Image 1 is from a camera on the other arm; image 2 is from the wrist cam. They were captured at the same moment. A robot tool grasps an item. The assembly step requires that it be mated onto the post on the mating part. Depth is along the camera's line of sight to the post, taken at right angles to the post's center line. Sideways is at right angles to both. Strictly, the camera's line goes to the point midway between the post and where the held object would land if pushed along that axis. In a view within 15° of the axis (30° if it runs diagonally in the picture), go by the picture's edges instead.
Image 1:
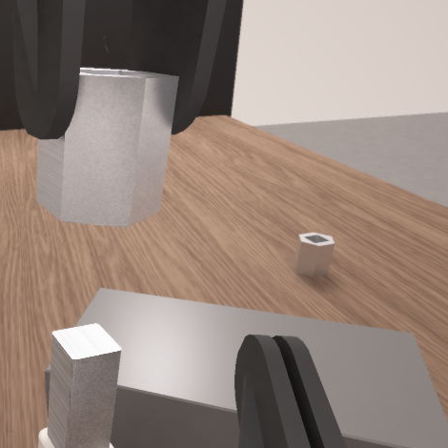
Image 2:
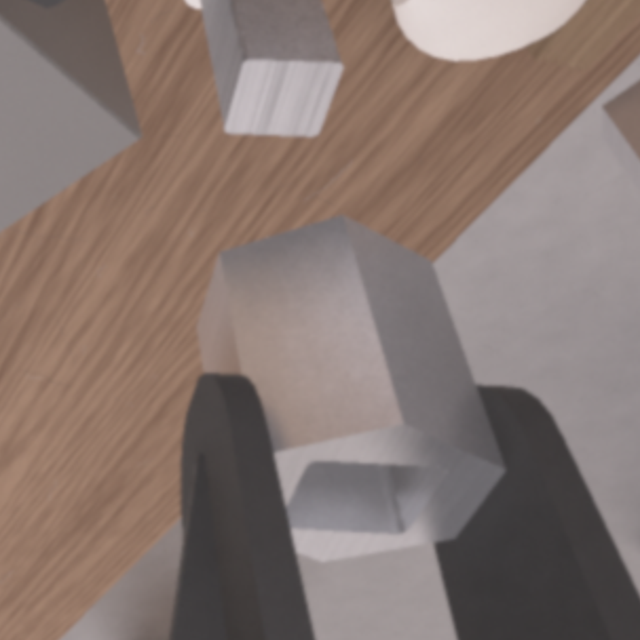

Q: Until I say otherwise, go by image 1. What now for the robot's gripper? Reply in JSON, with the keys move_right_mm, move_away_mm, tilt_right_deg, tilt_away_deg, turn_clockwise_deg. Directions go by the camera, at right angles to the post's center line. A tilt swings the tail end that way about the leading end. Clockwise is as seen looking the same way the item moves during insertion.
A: {"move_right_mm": 0.0, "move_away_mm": -3.0, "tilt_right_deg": 0, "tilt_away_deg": 1, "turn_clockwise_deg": 0}
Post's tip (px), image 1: [86, 340]
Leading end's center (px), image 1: [97, 207]
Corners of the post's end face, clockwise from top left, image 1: [51, 331], [97, 323], [122, 349], [73, 360]
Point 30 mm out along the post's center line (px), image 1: [96, 219]
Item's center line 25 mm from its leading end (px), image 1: [107, 83]
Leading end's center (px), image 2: [308, 293]
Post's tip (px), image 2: [281, 99]
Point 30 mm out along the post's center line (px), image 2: [324, 267]
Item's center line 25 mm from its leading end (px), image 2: [355, 482]
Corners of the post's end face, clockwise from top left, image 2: [244, 59], [344, 63], [317, 136], [223, 133]
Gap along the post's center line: 31.7 mm
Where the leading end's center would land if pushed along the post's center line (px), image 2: [266, 113]
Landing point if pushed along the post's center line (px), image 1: [86, 334]
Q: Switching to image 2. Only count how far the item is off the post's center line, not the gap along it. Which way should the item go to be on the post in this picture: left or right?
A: right
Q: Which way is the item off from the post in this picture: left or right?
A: left
